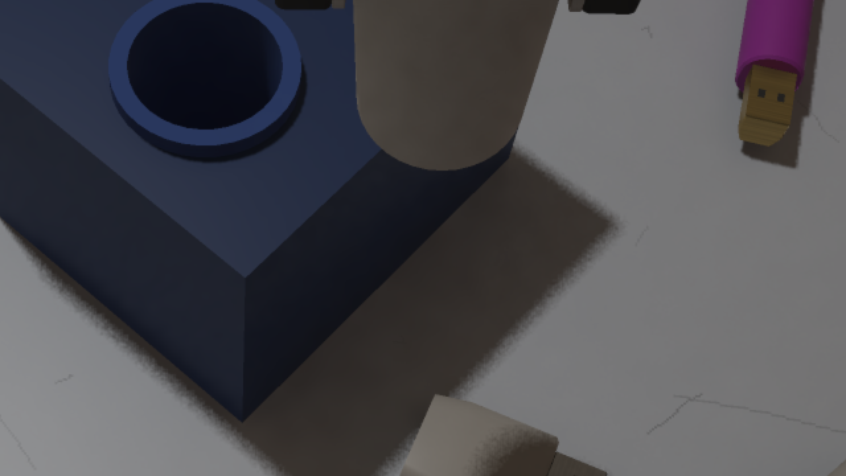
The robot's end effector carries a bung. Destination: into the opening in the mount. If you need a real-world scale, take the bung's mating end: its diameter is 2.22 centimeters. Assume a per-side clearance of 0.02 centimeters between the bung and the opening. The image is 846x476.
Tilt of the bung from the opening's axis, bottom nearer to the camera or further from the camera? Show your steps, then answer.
If it were straight, the bung would be seen about 37° from end-on
It's seen about 32° from end-on
Its top leans 37 - 32 = 5° nearer to the camera, so its bottom points further from the camera
So: further
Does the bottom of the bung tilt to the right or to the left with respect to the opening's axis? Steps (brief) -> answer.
Bottom at [440, 96]
10 mm back along its center line: [446, 50]
If it were straight, that would be at [451, 44]
The difference has a component of 4.7 px to the left
At about 8.67 px/mm, that's 4.7 / 8.67 = 0.5 mm
Its top leans asin(0.5 / 10) = 3° that way, so its bottom points to the right
So: right
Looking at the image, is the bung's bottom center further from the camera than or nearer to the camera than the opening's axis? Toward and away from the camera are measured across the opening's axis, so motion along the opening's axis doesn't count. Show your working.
Bottom at [440, 96], opening at [205, 64]
Gap along the axis ≈ 25.7 mm
Pushed straight in, it lands at [415, 207]
Its miss has a component of 125.1 px nearer to the camera
Scale that way ≈ 5.92 px/mm
Offset = 125.1 / 5.92 = 21.1 mm
So: nearer
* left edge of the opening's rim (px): [127, 58]
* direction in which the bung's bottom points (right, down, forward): [0.04, 0.35, 0.93]
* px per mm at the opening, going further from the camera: 5.7
